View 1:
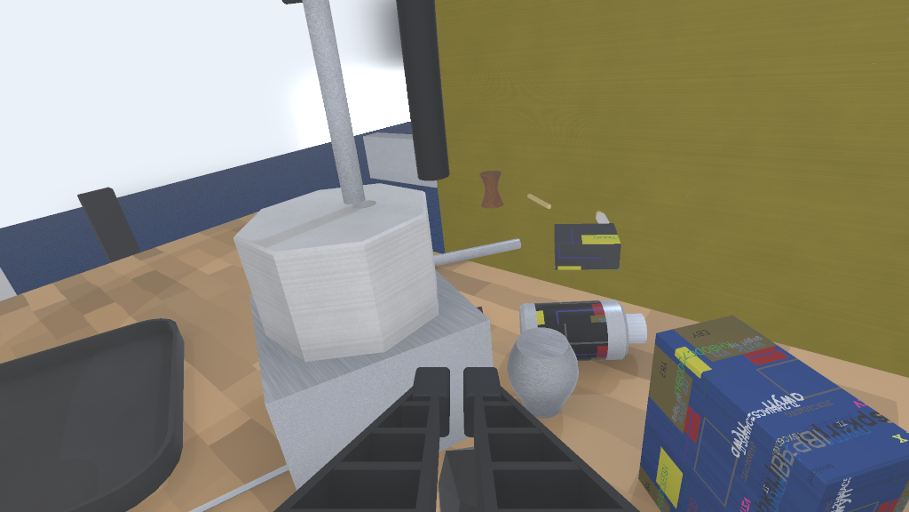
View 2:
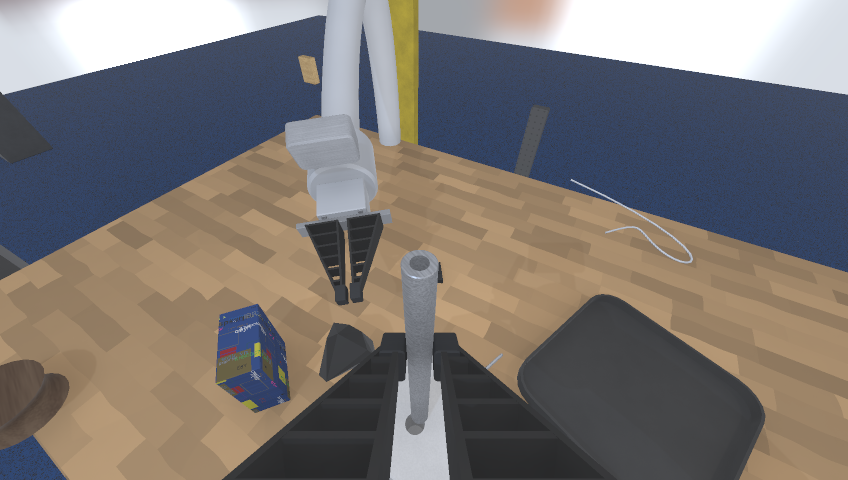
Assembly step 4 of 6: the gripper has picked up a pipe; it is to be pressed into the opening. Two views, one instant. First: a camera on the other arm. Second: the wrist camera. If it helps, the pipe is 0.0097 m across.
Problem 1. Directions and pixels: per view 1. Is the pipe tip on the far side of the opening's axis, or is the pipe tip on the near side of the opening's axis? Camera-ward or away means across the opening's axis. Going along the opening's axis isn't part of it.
Near side
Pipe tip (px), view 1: (354, 200)
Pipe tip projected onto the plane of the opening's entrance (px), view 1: (355, 207)
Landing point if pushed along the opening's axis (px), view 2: (419, 416)
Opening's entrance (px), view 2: (414, 423)
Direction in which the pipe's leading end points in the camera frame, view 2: [0.00, 0.68, 0.74]
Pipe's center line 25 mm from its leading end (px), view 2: (419, 400)
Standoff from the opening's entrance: 3.2 mm
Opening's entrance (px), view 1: (364, 204)
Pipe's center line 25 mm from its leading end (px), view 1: (343, 145)
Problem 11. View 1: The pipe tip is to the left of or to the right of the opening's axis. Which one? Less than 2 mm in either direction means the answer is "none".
Left
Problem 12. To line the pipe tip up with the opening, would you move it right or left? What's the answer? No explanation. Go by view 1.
Right
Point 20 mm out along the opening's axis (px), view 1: (356, 161)
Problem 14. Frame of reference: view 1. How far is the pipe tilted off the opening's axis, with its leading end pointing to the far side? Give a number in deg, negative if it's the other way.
0
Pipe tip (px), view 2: (419, 414)
